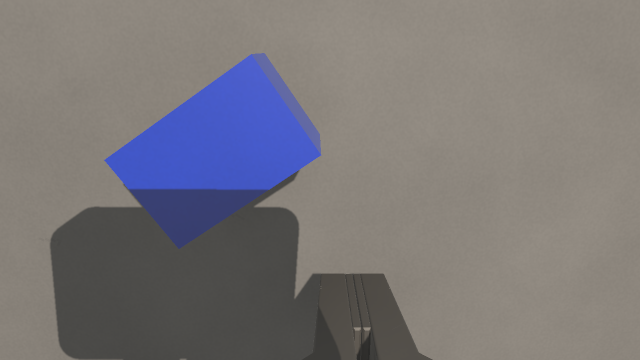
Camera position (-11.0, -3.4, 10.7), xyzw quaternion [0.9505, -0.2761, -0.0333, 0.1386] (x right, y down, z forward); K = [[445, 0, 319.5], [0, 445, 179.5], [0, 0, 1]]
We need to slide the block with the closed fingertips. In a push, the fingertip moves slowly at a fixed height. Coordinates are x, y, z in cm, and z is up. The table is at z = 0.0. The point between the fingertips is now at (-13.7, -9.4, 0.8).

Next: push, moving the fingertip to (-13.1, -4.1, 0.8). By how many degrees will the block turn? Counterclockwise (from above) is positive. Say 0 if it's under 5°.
49

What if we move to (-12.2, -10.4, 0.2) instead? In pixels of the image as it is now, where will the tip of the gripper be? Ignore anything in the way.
(415, 305)
